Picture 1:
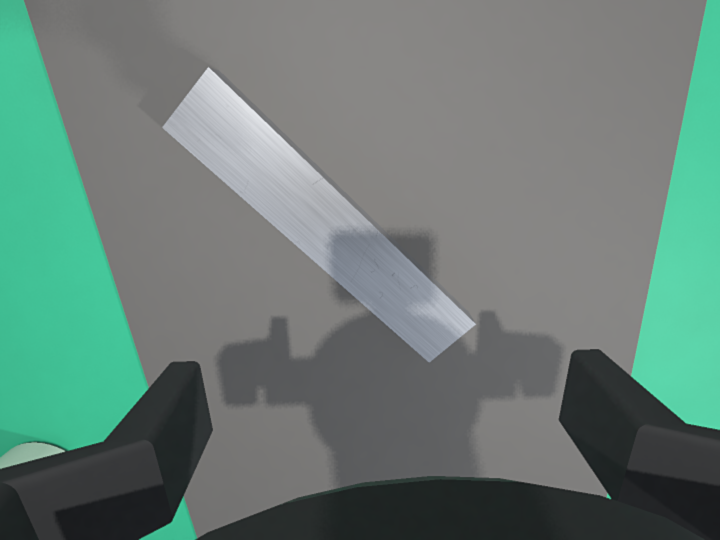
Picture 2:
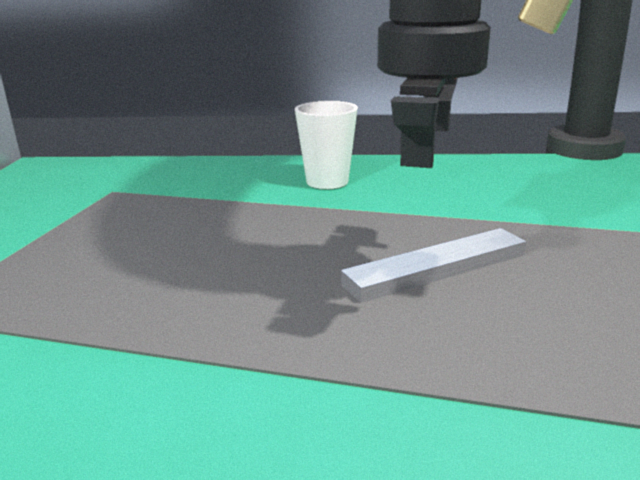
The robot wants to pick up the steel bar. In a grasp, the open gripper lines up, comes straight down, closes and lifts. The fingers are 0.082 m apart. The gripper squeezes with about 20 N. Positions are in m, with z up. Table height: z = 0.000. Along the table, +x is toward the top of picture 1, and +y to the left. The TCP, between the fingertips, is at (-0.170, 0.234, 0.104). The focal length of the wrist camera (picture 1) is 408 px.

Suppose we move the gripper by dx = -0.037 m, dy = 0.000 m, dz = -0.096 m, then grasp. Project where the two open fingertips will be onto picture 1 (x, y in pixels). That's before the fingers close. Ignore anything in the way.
(284, 330) and (454, 325)

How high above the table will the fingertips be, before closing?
0.008 m

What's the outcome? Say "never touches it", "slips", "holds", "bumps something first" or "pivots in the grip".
bumps something first

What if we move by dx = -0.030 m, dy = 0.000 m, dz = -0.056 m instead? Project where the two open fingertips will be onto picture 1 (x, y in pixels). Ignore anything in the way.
(266, 366) and (480, 360)

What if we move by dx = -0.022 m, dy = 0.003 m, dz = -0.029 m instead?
(237, 395) and (498, 387)

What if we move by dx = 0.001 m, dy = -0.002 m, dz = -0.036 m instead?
(253, 319) and (516, 311)

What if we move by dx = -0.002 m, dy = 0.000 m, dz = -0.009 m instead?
(219, 382) and (546, 372)

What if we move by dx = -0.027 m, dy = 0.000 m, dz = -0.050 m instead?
(262, 369) and (485, 362)
